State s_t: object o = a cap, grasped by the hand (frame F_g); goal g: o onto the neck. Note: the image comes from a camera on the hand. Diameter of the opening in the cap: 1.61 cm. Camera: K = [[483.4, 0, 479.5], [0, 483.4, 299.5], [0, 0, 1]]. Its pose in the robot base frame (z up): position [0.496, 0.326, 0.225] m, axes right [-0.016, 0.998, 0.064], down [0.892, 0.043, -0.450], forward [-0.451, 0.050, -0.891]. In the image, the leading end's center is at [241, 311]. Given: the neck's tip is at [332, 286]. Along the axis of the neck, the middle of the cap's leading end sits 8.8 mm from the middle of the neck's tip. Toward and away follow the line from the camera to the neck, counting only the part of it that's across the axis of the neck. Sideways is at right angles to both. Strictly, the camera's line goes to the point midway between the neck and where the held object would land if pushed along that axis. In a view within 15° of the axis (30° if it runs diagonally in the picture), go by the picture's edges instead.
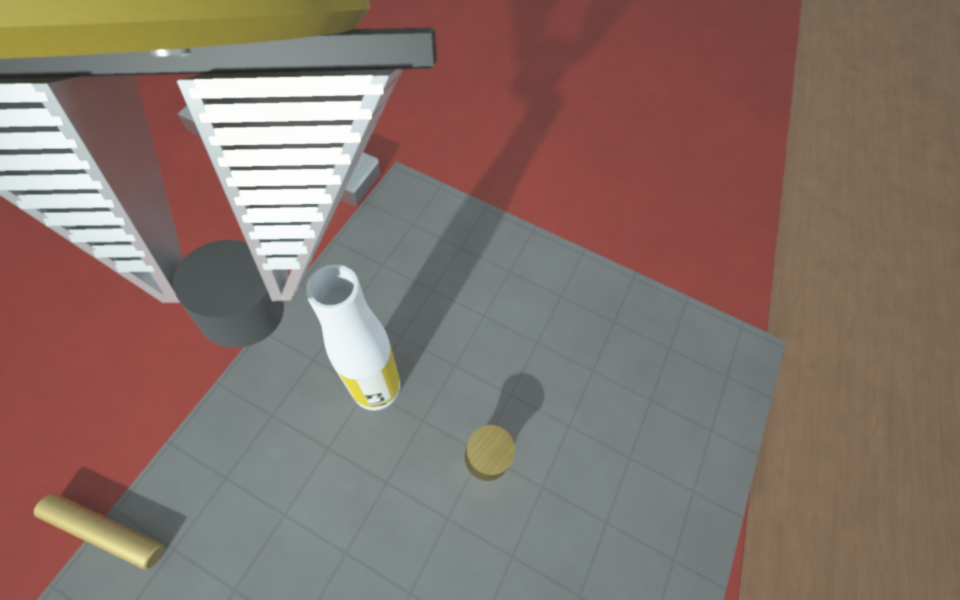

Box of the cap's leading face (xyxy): [197, 277, 284, 348]
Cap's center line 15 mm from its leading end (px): [226, 281]
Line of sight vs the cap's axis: 30.3°
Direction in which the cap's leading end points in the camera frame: [-0.19, 0.48, 0.86]
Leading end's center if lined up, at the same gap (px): [325, 271]
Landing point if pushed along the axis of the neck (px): [253, 325]
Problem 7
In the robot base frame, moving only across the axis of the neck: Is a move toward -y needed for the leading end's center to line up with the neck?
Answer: No
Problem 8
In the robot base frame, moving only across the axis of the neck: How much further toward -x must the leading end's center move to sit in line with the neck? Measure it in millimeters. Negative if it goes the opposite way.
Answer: 13.1
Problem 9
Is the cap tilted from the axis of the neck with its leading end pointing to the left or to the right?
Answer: Left
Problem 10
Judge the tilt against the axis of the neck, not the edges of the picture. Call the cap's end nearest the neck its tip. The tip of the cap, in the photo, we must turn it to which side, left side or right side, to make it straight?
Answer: right
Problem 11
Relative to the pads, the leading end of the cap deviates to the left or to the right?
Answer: Left
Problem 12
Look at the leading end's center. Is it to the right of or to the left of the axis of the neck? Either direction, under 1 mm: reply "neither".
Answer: Left
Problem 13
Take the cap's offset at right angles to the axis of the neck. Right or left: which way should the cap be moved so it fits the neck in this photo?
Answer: right
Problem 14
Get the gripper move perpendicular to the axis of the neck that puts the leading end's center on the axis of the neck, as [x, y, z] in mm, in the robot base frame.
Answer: [-13.1, 19.4, 0.0]
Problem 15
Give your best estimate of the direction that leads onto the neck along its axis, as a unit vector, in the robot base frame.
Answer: [0.00, 0.00, -1.00]
